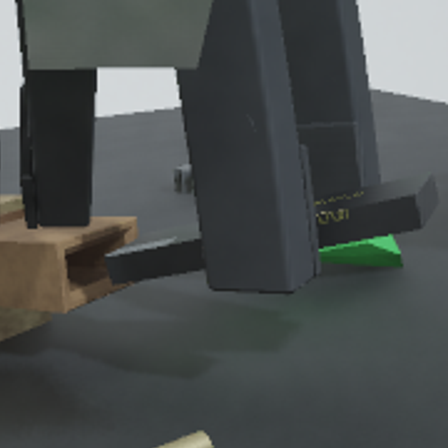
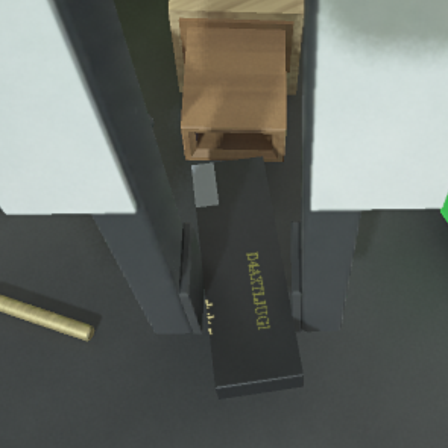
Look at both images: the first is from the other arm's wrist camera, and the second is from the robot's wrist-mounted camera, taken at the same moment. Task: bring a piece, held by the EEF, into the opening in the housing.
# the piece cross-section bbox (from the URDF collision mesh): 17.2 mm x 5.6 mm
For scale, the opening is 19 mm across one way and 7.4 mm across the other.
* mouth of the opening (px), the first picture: (103, 262)
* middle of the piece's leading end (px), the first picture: (129, 258)
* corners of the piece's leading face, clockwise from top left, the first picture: (103, 257), (145, 233), (153, 259), (111, 285)
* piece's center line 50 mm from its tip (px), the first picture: (378, 209)
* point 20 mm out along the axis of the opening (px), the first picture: (187, 266)
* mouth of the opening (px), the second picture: (234, 145)
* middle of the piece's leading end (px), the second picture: (228, 168)
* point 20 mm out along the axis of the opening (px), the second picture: (232, 215)
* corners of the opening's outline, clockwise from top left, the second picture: (194, 135), (273, 137), (272, 155), (196, 153)
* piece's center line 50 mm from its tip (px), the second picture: (254, 348)
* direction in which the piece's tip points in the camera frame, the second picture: [-0.15, -0.83, 0.53]
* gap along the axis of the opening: 7.6 mm
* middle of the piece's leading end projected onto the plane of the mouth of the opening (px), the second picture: (229, 142)
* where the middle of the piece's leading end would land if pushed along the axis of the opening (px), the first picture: (98, 257)
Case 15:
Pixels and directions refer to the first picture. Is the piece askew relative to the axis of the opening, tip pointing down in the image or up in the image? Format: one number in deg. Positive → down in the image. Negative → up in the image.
11
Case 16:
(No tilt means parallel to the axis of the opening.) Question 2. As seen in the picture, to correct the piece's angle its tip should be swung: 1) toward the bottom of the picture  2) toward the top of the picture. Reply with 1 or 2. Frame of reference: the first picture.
2
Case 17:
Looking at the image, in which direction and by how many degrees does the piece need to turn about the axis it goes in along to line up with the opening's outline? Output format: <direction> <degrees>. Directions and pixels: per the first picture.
clockwise 4
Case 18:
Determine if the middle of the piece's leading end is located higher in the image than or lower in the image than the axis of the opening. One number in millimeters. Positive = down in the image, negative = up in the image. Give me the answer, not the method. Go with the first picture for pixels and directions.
-1.0
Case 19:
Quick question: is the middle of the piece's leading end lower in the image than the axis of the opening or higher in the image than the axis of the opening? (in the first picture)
higher
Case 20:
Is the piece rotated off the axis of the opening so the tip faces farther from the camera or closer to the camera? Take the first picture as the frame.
closer
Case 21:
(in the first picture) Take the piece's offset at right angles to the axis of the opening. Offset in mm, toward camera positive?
1.6 mm
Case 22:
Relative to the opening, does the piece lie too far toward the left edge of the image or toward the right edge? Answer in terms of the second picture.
It lies too far toward the left edge.
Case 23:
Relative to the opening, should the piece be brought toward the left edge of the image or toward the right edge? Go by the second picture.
It should be brought toward the right edge.
